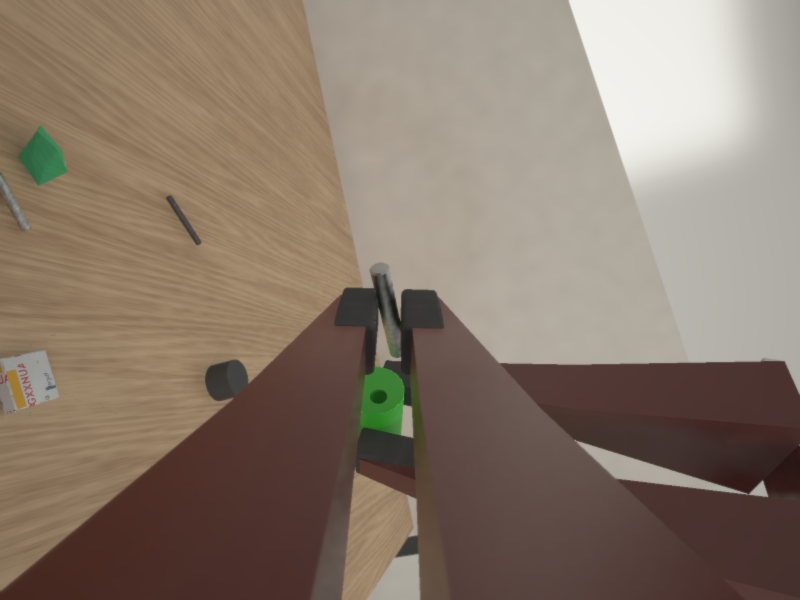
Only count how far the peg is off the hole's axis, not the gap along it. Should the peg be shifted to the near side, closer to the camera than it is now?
Yes
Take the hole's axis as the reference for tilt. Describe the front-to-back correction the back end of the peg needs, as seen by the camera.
Leaning away from the camera
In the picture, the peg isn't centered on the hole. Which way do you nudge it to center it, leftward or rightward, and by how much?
Leftward, 5.2 mm
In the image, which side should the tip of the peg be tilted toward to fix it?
Left
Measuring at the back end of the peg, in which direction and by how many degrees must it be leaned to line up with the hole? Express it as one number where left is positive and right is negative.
-10°
